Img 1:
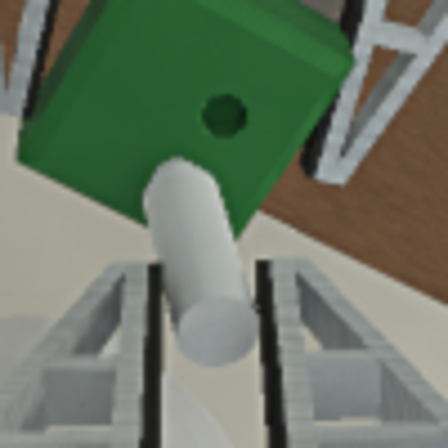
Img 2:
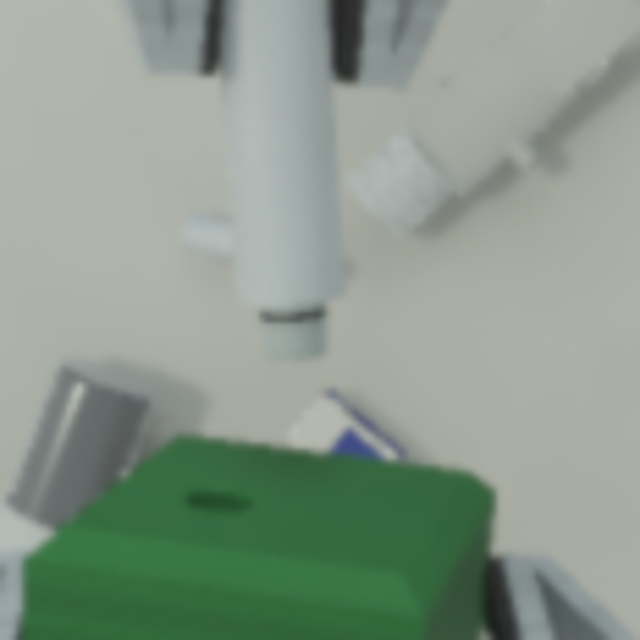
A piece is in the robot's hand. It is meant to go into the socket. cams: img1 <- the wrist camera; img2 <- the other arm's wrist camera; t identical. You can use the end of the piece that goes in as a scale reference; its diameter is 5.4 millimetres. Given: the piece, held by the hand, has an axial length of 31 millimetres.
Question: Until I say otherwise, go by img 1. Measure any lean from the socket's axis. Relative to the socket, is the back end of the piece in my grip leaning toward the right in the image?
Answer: Yes
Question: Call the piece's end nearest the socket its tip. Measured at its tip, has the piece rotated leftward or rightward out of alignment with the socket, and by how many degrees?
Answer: Leftward, 6°
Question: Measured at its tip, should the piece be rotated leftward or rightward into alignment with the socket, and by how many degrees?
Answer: Rightward, 6°
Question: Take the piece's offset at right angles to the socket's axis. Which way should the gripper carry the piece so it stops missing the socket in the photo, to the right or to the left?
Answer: It should carry it to the right.
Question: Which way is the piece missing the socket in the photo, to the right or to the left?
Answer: It's missing it to the left.
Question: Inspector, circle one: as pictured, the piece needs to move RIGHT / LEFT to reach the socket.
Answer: Right
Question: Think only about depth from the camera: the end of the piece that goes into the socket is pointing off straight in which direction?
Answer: Toward the camera
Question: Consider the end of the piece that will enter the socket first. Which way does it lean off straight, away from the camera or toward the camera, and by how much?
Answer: Toward the camera, 5°
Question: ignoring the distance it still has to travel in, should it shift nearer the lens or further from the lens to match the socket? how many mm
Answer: nearer the lens, 2 mm
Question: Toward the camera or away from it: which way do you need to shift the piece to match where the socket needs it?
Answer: Toward
